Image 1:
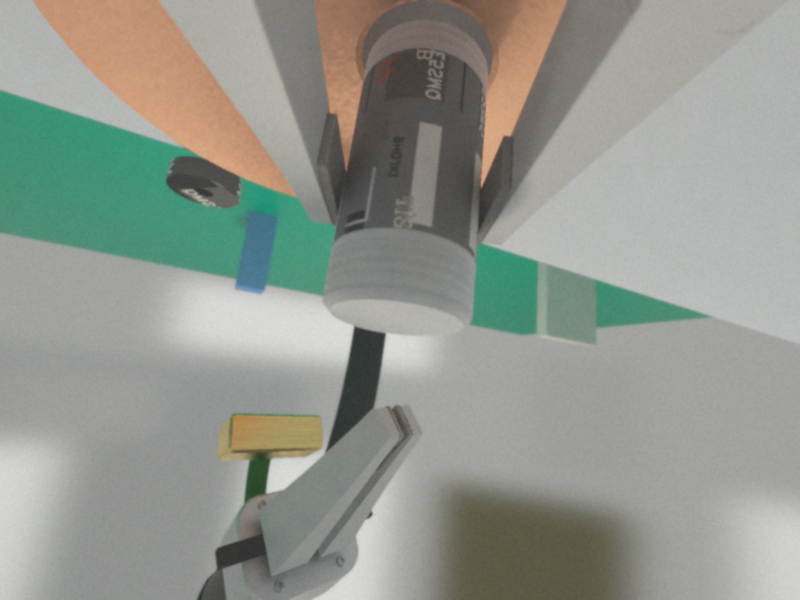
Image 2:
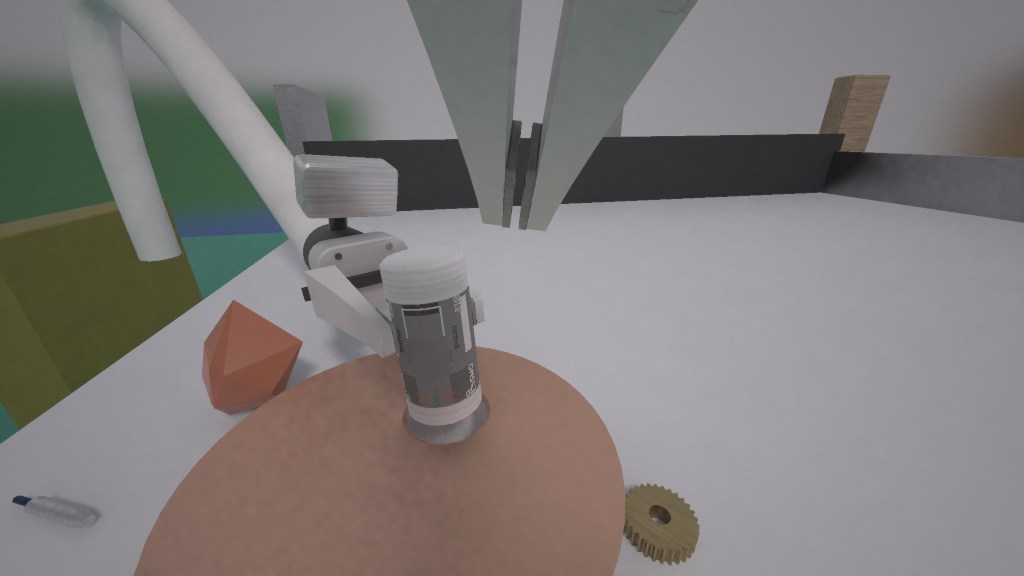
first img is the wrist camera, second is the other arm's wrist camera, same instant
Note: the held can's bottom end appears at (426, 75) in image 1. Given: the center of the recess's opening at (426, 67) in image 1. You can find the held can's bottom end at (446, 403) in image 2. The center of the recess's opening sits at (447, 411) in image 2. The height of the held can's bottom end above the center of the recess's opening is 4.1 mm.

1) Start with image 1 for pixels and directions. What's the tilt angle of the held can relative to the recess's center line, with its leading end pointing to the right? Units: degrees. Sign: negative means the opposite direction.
1
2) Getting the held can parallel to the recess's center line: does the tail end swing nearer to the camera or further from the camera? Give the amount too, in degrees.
further, 4°
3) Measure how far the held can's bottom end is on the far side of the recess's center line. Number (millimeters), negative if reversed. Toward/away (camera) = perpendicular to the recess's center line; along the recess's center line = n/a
-1.4
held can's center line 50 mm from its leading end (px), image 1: (409, 214)
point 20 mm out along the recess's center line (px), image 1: (420, 121)
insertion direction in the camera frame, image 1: [0.10, -0.97, 0.22]
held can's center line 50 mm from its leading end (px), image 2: (432, 317)
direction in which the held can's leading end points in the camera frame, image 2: [0.08, 0.93, 0.35]
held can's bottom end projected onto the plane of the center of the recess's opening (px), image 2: (446, 409)
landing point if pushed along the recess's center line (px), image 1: (427, 64)
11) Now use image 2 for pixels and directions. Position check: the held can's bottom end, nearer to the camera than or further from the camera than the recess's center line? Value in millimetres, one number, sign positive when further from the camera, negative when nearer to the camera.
1.4
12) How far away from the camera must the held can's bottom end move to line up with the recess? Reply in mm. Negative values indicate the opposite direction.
-1.4
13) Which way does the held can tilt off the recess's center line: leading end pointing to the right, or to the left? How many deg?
right, 3°
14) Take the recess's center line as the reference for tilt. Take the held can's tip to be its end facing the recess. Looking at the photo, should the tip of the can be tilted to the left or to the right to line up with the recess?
To the left.
